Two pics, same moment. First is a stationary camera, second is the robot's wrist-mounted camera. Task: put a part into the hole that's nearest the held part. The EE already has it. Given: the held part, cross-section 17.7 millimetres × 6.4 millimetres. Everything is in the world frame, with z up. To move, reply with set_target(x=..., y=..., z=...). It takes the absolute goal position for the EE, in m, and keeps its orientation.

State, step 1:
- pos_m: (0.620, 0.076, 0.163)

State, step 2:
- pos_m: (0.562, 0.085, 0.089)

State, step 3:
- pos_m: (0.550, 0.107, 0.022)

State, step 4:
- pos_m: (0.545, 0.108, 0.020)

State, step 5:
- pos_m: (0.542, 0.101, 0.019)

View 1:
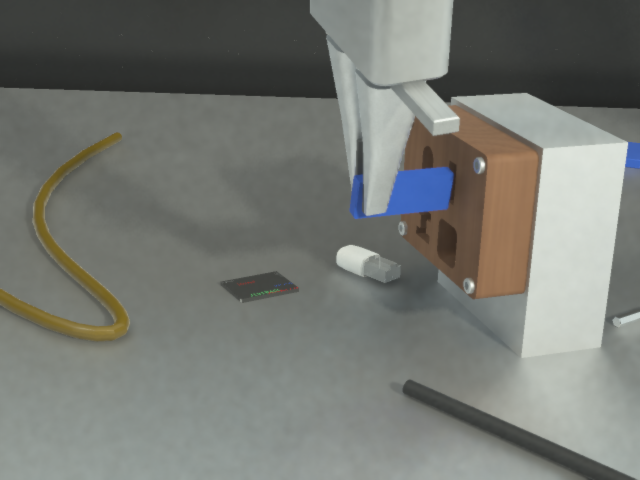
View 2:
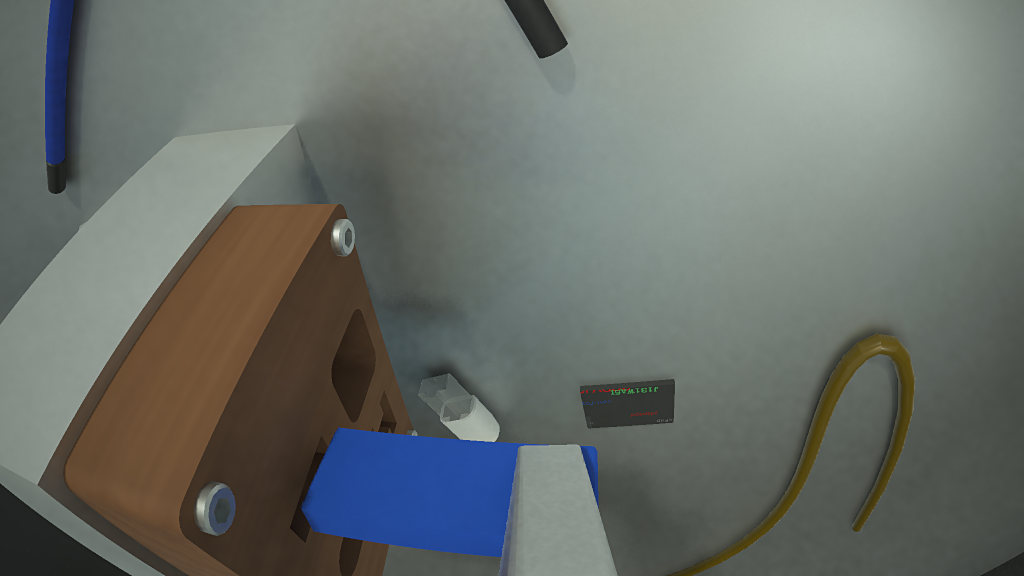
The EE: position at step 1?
(0.620, 0.076, 0.163)
